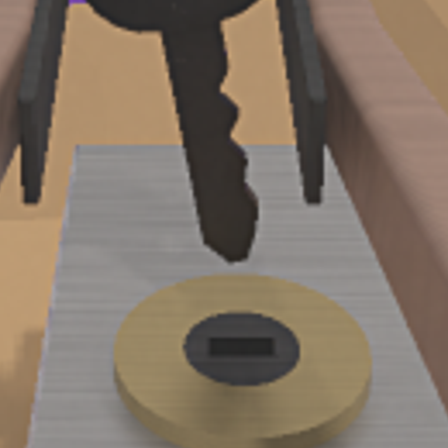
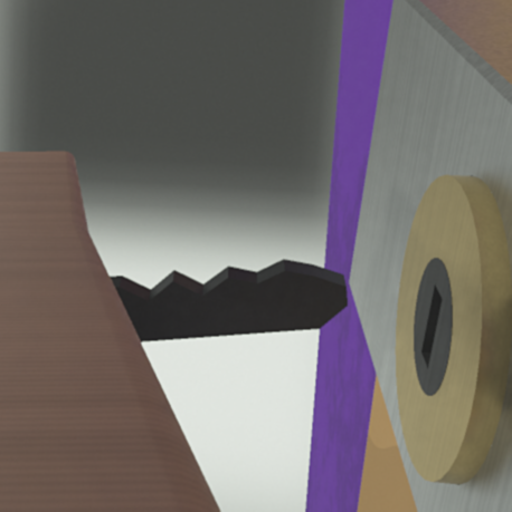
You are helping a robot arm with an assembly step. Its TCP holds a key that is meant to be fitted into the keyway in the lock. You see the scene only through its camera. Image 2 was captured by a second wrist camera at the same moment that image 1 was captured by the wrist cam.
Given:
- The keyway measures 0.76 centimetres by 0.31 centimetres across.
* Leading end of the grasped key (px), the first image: (238, 255)
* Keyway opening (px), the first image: (241, 347)
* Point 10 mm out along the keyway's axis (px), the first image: (242, 264)
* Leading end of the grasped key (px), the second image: (345, 289)
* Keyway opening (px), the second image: (431, 326)
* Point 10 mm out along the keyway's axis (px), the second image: (324, 318)
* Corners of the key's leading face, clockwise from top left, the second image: (343, 274), (346, 286), (347, 305), (345, 292)
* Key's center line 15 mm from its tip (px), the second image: (199, 302)
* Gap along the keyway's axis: 7.1 mm
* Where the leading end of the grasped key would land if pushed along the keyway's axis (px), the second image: (417, 294)
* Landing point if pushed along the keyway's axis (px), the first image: (237, 311)
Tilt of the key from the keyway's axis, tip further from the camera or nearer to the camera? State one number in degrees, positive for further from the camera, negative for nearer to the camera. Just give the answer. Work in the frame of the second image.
-7
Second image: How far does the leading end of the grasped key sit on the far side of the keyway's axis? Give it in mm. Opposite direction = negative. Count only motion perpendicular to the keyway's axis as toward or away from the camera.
6.0
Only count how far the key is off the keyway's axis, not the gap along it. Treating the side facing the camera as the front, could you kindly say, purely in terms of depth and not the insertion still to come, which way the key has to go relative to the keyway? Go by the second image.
Toward the front
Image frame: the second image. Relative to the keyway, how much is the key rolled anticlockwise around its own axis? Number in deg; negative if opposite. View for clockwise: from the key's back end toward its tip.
0
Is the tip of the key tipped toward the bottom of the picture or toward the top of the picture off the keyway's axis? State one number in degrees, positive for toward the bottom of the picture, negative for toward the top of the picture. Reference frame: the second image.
-9
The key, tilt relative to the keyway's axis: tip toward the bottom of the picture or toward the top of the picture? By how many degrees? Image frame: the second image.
9° up
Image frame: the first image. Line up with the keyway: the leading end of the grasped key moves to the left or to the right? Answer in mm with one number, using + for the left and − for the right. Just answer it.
-0.5
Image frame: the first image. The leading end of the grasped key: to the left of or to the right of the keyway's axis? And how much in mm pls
0.5 mm left
